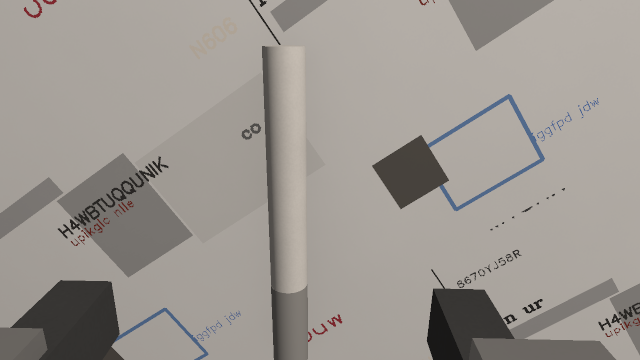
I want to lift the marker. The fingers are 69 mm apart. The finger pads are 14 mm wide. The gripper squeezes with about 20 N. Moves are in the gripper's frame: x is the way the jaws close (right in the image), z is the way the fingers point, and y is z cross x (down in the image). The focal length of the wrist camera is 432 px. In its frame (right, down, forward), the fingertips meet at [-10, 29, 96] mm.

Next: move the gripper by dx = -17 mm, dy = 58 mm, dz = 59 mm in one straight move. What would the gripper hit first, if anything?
Nothing

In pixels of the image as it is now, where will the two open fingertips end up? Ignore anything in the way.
[162, 338] and [337, 342]

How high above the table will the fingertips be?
33 mm
